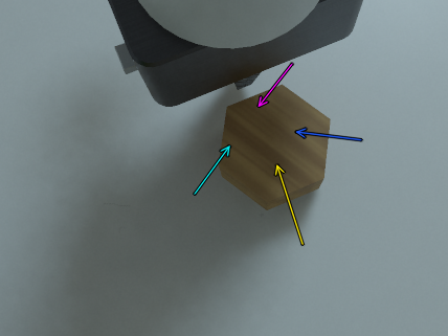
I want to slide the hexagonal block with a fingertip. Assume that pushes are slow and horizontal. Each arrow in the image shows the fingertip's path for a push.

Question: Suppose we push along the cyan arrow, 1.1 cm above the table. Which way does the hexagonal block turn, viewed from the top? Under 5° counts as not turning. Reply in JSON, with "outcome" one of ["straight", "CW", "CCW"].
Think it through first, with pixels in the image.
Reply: The push goes from (194, 194) to (229, 146).
In the image, it goes mostly up.
The center of mass is at (274, 149).
The push's line passes left of the center of mass.
Pushing up, left of the center of mass, turns it clockwise.
Answer: {"outcome": "CW"}
